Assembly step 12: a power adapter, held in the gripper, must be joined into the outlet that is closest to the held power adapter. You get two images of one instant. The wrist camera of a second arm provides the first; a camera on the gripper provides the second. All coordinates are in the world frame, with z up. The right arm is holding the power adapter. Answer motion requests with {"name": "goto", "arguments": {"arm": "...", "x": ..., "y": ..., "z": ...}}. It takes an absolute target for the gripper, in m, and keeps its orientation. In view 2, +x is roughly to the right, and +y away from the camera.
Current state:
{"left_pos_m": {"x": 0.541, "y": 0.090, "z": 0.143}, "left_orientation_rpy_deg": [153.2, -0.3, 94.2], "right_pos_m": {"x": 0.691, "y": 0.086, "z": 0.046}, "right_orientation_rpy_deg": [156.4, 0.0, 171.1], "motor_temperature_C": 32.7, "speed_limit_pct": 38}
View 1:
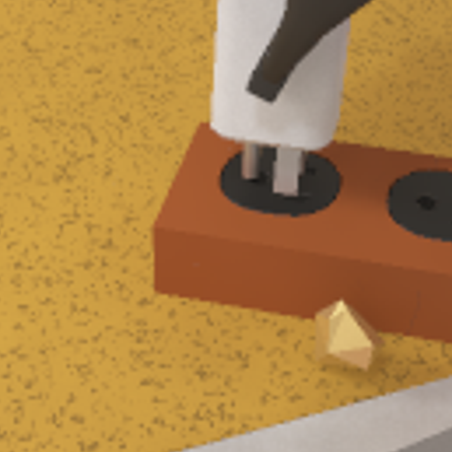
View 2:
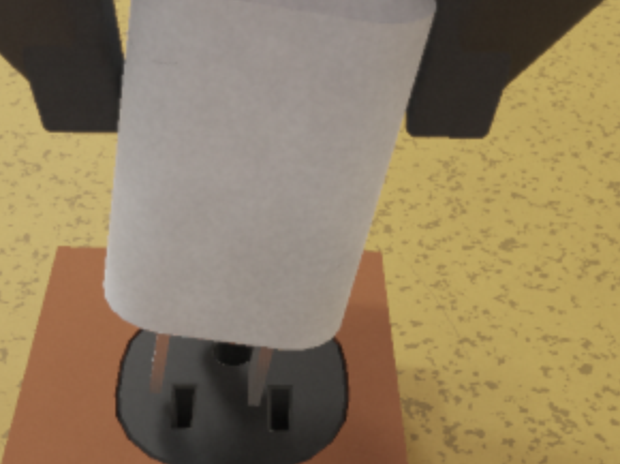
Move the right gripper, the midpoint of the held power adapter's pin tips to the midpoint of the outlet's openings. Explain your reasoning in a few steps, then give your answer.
Now at {"x": 0.691, "y": 0.086, "z": 0.046}
Move by {"x": 0.003, "y": -0.003, "z": -0.002}
x: 0.691 + 0.003 = 0.694
y: 0.086 - 0.003 = 0.083
z: 0.046 - 0.002 = 0.044
Answer: {"name": "goto", "arguments": {"arm": "right", "x": 0.694, "y": 0.083, "z": 0.044}}
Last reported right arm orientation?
[156.4, 0.0, 171.1]
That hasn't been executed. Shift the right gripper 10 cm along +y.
{"name": "goto", "arguments": {"arm": "right", "x": 0.691, "y": 0.186, "z": 0.046}}
